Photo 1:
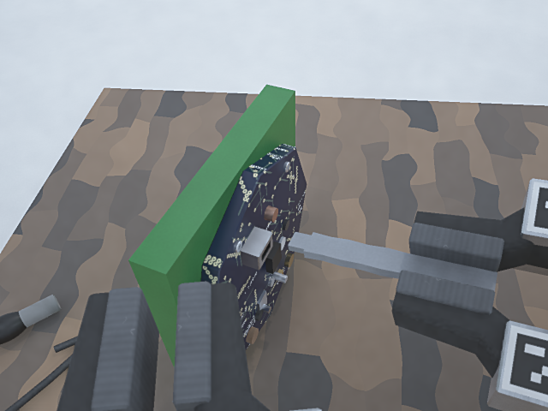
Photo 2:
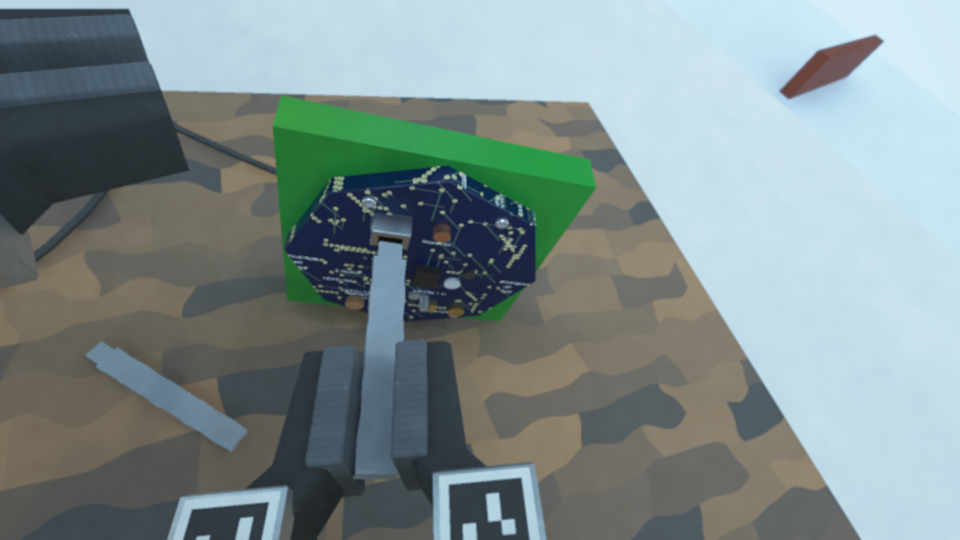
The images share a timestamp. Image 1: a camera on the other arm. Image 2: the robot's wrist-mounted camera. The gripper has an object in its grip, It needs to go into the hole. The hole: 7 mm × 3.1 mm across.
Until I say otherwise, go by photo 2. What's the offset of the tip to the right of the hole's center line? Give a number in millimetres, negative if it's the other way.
0
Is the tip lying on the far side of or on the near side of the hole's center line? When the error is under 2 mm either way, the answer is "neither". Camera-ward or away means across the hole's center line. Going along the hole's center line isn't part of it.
Near side
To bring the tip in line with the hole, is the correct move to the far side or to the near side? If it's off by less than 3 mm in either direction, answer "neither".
Far side
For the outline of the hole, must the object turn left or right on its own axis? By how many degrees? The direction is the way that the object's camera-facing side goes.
1 deg left
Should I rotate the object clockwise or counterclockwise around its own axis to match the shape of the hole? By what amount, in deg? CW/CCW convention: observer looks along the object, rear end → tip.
1 deg counterclockwise
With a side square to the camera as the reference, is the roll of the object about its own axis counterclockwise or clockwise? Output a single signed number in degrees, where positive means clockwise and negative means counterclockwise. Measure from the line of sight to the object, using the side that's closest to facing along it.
7
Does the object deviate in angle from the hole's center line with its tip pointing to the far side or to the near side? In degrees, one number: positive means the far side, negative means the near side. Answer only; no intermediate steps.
8
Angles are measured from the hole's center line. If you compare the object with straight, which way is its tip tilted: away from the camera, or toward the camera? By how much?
Away from the camera, 8 degrees
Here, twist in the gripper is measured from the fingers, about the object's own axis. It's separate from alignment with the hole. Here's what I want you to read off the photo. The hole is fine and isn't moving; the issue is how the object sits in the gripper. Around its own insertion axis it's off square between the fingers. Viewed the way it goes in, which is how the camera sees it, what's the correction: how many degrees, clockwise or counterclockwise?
18 degrees counterclockwise
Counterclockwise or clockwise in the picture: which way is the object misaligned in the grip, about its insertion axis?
clockwise
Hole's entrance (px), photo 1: (266, 251)
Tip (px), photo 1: (291, 240)
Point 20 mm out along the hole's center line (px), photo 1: (320, 269)
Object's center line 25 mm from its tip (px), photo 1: (367, 257)
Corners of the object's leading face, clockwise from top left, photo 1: (295, 231), (296, 236), (288, 250), (287, 245)
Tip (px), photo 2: (390, 245)
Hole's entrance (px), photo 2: (390, 240)
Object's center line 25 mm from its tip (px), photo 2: (385, 321)
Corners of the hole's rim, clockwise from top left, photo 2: (379, 236), (402, 239), (401, 245), (377, 242)
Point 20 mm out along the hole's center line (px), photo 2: (385, 298)
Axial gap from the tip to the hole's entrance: 10 mm
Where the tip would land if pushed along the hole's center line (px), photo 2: (392, 216)
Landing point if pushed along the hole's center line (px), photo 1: (263, 231)
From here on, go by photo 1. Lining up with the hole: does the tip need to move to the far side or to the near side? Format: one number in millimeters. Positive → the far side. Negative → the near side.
10
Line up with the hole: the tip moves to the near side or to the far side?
Far side
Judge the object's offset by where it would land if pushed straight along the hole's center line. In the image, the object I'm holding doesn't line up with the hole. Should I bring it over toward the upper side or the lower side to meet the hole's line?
lower
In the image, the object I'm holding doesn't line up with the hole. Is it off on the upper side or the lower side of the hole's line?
upper
